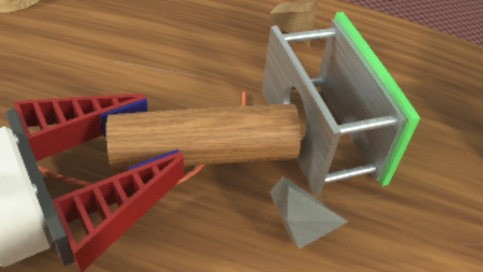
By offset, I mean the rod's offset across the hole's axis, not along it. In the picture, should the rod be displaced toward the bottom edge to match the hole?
No
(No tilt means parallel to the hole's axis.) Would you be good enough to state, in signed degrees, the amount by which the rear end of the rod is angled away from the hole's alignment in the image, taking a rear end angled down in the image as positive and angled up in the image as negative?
-8°
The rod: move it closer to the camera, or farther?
Farther
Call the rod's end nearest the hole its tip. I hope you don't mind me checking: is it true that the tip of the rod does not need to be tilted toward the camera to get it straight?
Yes
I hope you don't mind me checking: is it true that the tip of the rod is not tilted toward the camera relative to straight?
No
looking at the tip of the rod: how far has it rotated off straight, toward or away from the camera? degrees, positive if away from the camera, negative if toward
-9°
